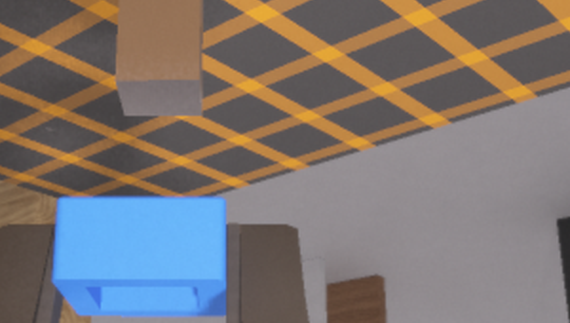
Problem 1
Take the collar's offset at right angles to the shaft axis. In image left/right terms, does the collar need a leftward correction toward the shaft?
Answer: No
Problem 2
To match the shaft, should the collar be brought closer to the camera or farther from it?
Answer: Closer
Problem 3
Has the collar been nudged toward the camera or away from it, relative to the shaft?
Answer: Away from it
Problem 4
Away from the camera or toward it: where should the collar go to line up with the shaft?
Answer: Toward it
